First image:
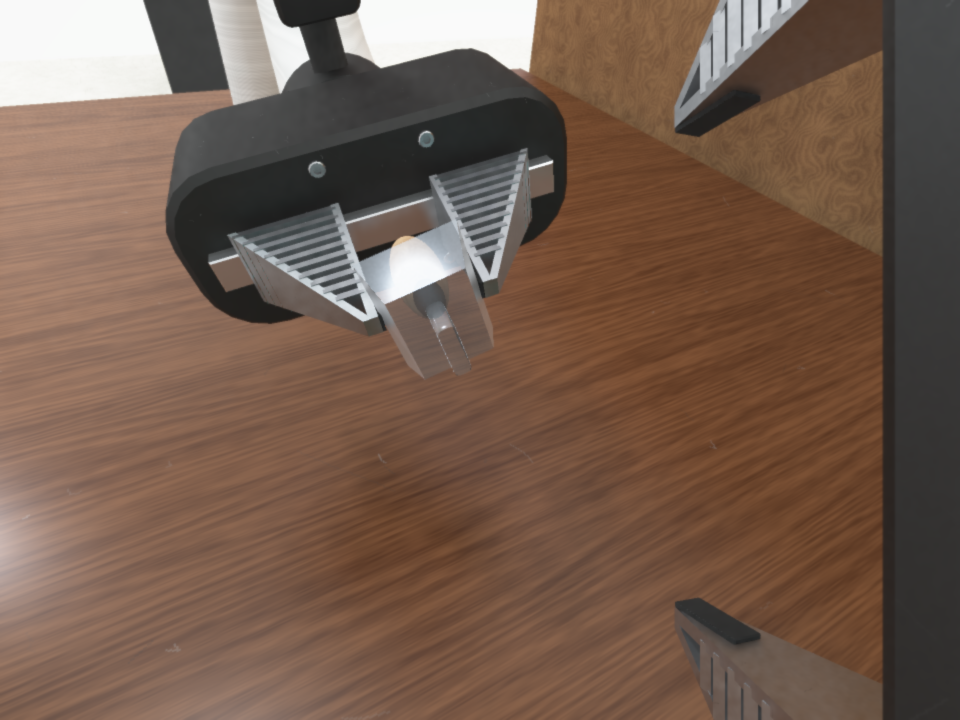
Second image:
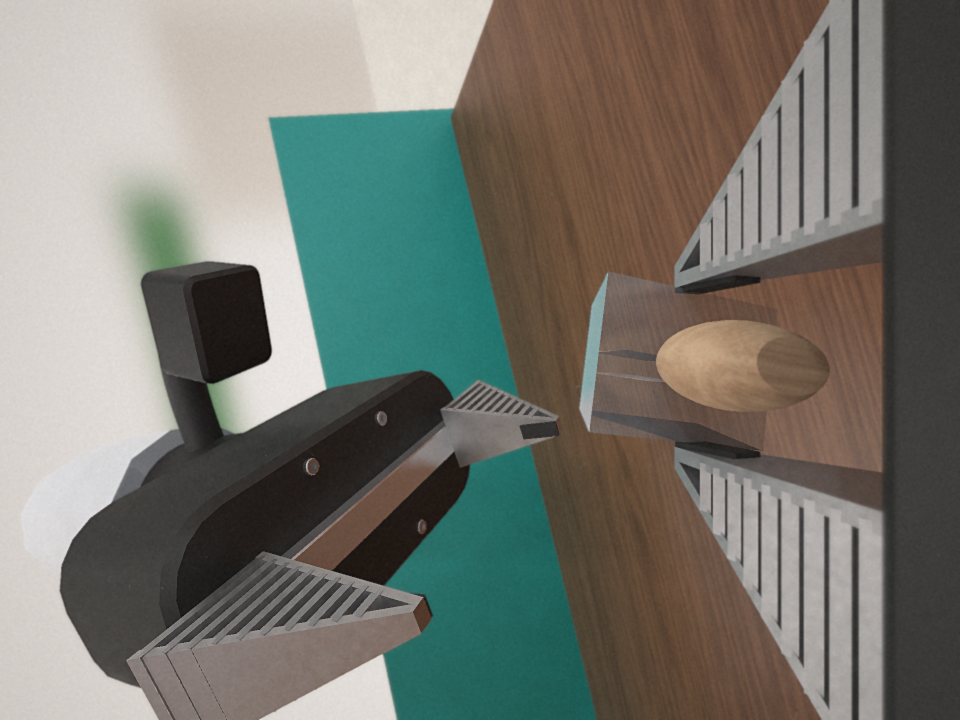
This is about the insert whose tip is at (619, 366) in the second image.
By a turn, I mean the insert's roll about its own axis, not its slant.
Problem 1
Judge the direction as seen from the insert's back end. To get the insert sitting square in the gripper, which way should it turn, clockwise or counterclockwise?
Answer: Counterclockwise
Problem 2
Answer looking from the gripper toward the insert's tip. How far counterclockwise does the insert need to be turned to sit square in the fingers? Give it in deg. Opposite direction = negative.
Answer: 7.7
